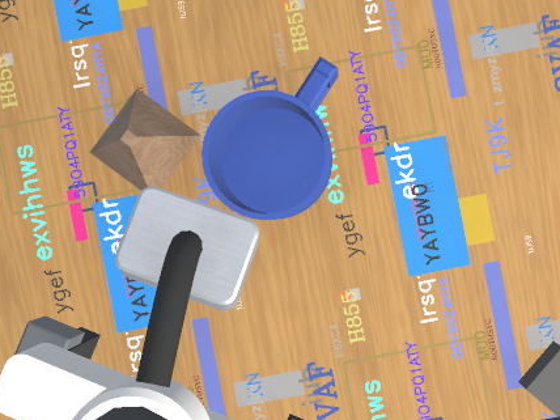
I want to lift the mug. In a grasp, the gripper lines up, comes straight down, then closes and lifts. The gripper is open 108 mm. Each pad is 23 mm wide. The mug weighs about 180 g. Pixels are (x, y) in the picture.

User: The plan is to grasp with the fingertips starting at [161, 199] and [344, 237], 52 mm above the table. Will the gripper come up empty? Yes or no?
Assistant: Yes
